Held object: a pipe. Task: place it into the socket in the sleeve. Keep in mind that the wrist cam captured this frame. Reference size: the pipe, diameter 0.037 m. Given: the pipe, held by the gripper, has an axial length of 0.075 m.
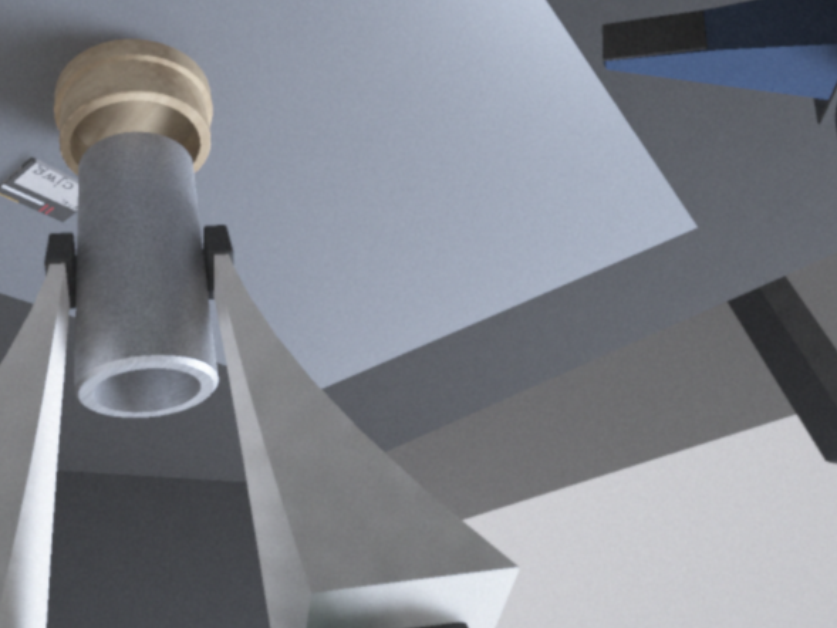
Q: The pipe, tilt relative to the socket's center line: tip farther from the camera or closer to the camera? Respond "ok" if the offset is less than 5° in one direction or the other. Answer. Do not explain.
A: ok
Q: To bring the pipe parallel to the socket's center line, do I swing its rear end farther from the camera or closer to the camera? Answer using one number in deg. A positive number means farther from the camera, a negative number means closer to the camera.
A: 1
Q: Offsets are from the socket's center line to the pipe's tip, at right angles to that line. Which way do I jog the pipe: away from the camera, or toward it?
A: toward
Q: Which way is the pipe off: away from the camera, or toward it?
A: away
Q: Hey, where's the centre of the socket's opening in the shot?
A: (136, 147)
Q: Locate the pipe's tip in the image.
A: (136, 172)
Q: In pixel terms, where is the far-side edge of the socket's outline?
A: (138, 188)
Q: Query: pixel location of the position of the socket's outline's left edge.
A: (70, 149)
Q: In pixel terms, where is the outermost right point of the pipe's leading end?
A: (193, 169)
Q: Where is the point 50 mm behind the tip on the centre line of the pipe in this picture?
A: (143, 305)
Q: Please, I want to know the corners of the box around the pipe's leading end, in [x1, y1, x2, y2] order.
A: [78, 131, 193, 207]
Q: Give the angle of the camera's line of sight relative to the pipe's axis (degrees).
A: 48°
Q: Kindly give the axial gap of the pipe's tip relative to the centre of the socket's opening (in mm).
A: 7.2 mm
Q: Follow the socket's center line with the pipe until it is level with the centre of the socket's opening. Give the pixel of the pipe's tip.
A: (135, 155)
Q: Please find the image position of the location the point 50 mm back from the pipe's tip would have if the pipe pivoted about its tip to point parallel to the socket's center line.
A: (143, 307)
